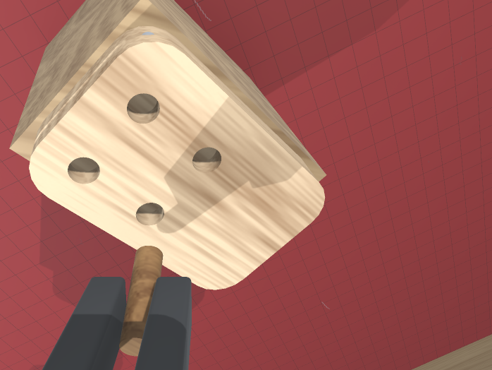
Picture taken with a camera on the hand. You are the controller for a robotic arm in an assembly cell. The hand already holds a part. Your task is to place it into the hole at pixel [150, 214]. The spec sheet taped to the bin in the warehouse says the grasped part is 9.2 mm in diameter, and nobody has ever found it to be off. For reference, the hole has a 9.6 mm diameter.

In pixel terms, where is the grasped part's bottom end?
(149, 255)
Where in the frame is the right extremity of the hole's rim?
(164, 212)
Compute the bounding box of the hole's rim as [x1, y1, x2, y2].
[135, 202, 164, 225]
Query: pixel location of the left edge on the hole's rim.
(135, 216)
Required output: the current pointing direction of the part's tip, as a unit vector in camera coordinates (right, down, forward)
[0.00, -0.61, 0.79]
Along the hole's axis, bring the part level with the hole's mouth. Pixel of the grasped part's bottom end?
(147, 239)
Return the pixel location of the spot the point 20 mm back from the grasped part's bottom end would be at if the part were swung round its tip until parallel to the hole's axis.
(155, 300)
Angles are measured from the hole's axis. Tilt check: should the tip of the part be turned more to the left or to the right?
left
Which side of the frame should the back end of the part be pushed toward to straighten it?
Right
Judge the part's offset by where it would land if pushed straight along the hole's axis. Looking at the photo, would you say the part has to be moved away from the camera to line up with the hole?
No
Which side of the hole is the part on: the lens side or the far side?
the far side
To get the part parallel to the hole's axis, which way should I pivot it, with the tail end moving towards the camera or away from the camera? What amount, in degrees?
5° towards
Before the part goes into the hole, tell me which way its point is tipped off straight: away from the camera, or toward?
Toward
